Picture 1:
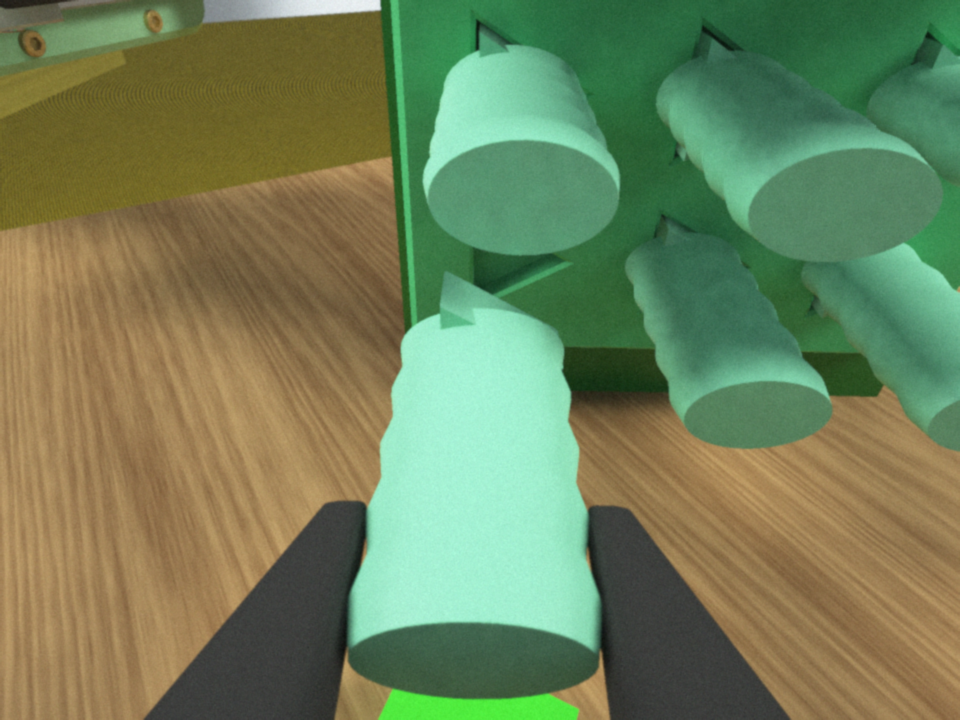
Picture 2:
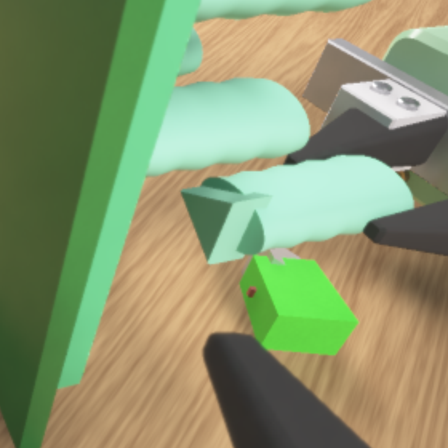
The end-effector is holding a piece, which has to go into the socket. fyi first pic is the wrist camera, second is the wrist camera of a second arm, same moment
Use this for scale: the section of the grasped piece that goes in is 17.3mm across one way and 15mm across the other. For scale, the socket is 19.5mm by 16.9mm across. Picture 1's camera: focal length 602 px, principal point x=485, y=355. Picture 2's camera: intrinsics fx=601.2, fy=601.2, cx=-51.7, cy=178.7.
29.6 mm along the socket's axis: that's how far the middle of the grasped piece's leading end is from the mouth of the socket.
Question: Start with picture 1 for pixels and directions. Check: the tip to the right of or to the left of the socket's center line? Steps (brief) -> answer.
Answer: Tip at x=483, y=325, socket at x=504, y=261
Gap along the axis ≈ 29.6 mm
Pushed straight in, it lands at x=484, y=227
Its miss has a component of 19.0 px left
Scale that way ≈ 5.64 px/mm
Offset = 19.0 / 5.64 = 3.4 mm
=> Left
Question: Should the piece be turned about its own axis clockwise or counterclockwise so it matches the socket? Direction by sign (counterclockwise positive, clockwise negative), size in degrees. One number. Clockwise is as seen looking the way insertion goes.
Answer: 0
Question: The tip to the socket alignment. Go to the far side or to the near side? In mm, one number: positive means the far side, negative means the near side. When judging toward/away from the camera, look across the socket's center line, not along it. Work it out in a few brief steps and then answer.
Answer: Picture 1: tip at x=483, y=325, socket at x=504, y=261
Picture 2: tip at x=205, y=219, socket at x=64, y=253
Let g be the gap along the axis, d the offset away from picture 1's camera, and s the offset to the right in picture 1
s ≈ -3.4 mm
In picture 1 it looks 8.4 mm out along the axis: 0.49 g + 0.87 d + 0.03 s = 8.4
In picture 2 it looks 30.0 mm out along the axis: 0.91 g - 0.32 d - 0.26 s = 30.0
Solving: g = 29.6 mm, d = -6.9 mm
=> 6.9
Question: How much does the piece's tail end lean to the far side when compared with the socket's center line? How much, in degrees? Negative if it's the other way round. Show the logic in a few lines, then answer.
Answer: Tip at x=483, y=325
30 mm back along its center line: x=478, y=504
If it were straight, that would be at x=480, y=506
The difference has a component of 2.3 px to the near side
At about 6.61 px/mm, that's 2.3 / 6.61 = 0.3 mm
Its tail end leans asin(0.3 / 30) = 1° that way, so its tip points to the far side
=> -1
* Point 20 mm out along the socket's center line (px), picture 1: x=506, y=325
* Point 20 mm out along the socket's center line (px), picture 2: x=148, y=238
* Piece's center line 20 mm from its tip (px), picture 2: x=284, y=204
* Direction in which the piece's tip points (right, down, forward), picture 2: [-0.96, 0.14, -0.24]
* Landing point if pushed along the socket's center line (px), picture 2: x=78, y=242
